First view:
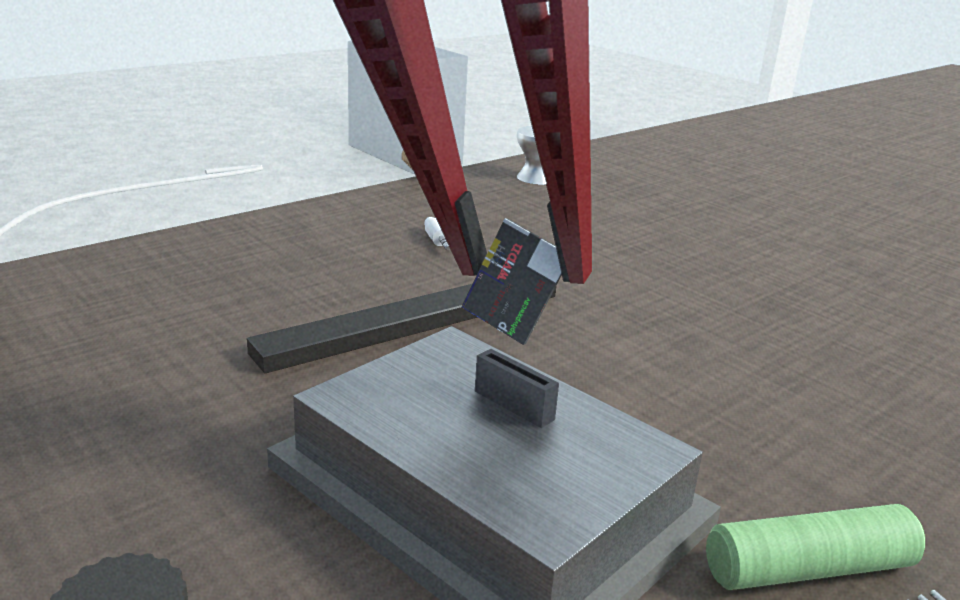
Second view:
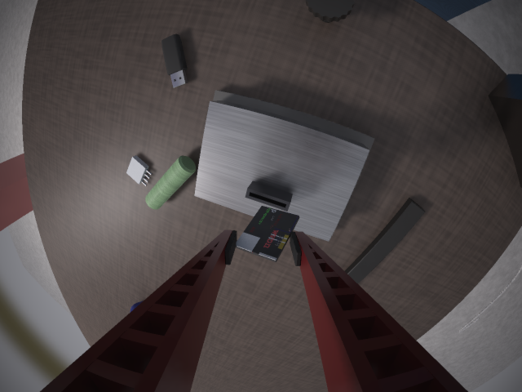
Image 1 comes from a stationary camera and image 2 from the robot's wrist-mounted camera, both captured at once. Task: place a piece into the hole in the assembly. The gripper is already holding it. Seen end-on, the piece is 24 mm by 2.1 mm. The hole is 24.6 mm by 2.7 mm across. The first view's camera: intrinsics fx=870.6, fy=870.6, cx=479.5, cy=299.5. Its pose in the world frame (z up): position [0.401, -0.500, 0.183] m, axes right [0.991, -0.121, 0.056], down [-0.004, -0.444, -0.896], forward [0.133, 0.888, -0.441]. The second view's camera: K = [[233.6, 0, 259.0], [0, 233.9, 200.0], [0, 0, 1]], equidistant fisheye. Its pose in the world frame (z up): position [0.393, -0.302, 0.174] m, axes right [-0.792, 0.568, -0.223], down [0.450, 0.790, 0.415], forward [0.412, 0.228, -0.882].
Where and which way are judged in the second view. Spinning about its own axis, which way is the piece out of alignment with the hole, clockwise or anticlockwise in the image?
It's out anticlockwise.
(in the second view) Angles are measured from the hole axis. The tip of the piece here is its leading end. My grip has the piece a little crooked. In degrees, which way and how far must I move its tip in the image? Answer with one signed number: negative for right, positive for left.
9°
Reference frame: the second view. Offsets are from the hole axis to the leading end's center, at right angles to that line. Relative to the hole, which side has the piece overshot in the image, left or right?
Right
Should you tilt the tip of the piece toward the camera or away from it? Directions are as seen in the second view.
away
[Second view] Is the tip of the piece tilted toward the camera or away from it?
toward
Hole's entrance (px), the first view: [517, 368]
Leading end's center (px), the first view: [492, 325]
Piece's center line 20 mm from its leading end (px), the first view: [520, 270]
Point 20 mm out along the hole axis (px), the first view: [521, 312]
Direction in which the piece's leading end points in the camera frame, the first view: [-0.43, 0.86, 0.26]
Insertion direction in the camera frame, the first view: [-0.06, 0.90, 0.44]
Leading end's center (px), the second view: [280, 211]
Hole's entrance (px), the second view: [267, 199]
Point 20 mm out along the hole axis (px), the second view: [260, 214]
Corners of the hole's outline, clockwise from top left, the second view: [249, 192], [286, 204], [285, 207], [248, 195]
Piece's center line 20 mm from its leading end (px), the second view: [265, 236]
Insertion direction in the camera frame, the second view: [0.22, -0.42, 0.88]
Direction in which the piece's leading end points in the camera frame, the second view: [0.46, -0.64, 0.62]
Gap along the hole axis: 12.1 mm
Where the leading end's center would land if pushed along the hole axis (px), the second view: [283, 202]
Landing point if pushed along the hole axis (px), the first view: [490, 358]
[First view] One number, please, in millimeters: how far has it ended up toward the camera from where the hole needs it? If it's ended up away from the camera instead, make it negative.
-5.0 mm
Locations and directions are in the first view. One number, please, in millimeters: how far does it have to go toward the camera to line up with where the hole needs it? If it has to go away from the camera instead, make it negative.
+5.0 mm
